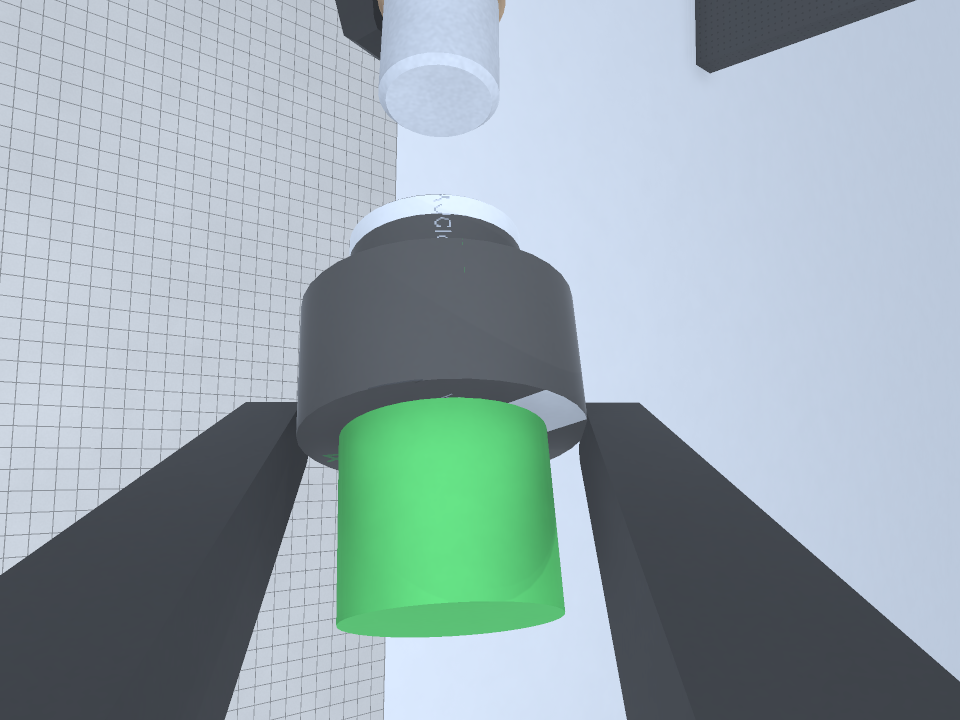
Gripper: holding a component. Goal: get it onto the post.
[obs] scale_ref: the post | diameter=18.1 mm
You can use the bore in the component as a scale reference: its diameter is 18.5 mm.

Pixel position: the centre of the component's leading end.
(435, 244)
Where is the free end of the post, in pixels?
(438, 103)
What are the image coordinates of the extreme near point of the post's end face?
(440, 64)
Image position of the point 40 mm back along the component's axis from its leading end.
(447, 534)
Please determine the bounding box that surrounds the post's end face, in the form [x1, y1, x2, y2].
[385, 64, 491, 137]
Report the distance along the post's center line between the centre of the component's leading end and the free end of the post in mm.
24.4 mm
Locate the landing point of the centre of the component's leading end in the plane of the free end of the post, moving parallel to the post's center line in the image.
(439, 102)
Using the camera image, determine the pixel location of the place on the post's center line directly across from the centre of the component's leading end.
(435, 244)
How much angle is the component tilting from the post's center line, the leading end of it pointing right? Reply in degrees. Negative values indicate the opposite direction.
-3
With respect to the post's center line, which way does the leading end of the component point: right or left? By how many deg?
Left, 3°
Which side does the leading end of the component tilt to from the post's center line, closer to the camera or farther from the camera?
Farther
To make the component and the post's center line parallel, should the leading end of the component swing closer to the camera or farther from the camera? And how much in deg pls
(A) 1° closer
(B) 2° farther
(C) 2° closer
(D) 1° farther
C
